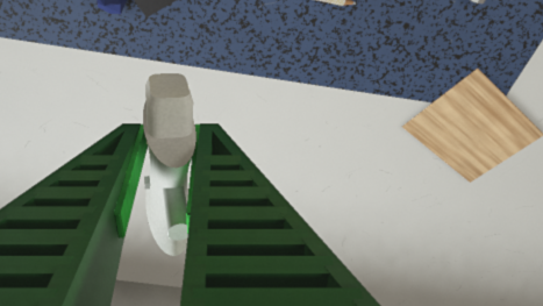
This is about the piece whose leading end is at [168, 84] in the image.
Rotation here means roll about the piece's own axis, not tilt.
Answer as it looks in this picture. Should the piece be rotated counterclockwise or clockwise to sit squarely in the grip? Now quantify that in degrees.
clockwise, 12°
